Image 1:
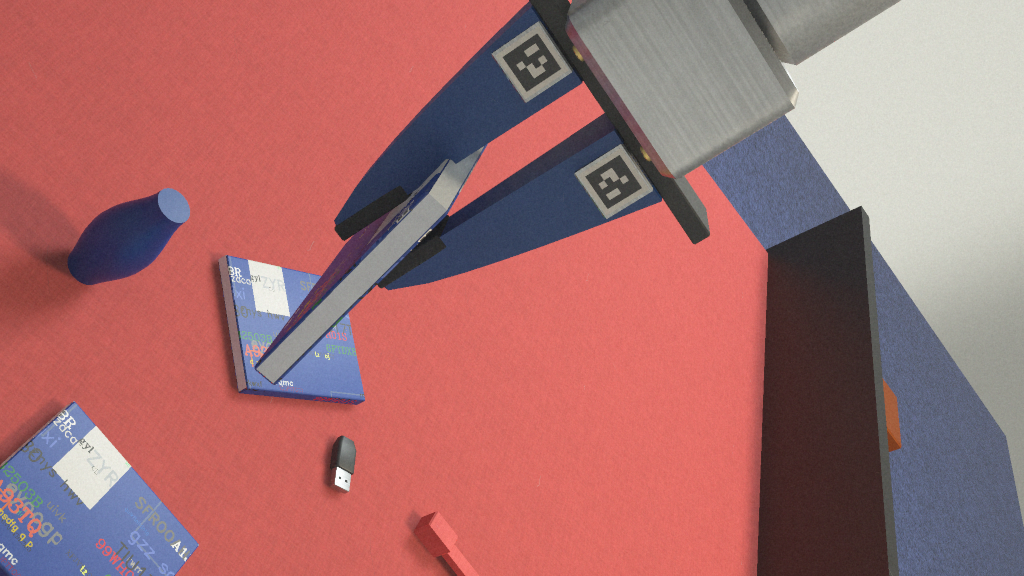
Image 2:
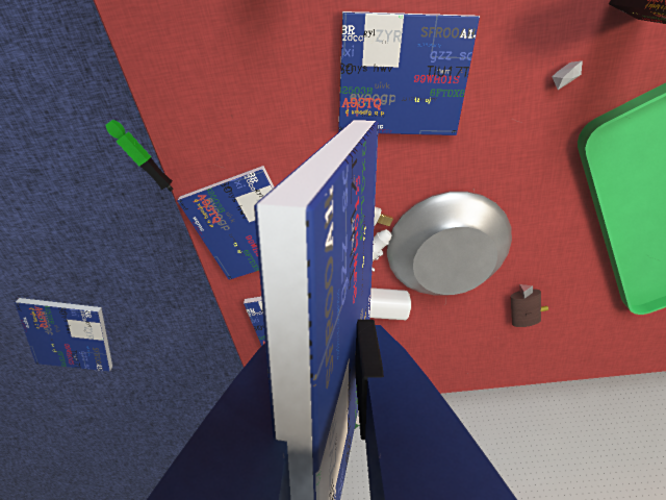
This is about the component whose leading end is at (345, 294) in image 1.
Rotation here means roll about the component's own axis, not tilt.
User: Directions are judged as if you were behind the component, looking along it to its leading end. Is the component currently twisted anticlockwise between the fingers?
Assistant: no
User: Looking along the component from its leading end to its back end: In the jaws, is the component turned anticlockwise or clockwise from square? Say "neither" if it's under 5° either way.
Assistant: anticlockwise
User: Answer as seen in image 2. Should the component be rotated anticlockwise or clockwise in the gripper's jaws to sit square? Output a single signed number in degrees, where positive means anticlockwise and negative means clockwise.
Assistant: 12
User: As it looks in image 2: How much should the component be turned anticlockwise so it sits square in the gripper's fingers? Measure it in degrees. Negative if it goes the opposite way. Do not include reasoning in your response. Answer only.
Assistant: 12
